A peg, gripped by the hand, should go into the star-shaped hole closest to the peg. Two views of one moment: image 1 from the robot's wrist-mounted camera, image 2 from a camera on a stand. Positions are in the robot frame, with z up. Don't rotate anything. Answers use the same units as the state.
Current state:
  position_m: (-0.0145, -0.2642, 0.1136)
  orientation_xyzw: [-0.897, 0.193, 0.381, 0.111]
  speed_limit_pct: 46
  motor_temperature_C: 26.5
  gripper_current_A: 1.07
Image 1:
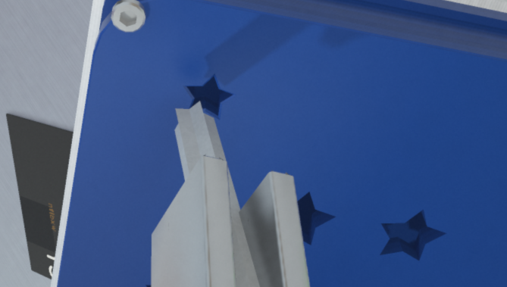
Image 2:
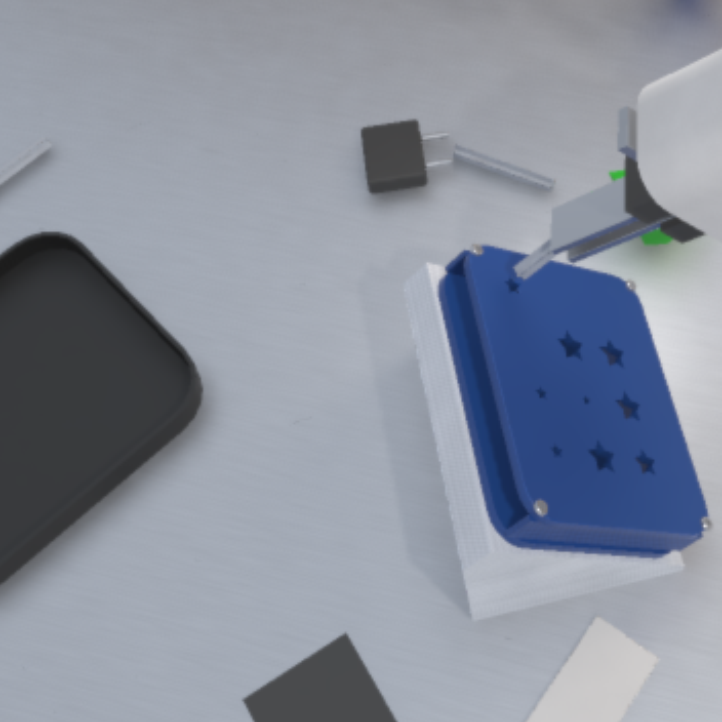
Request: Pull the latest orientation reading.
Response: [-0.897, 0.193, 0.381, 0.111]
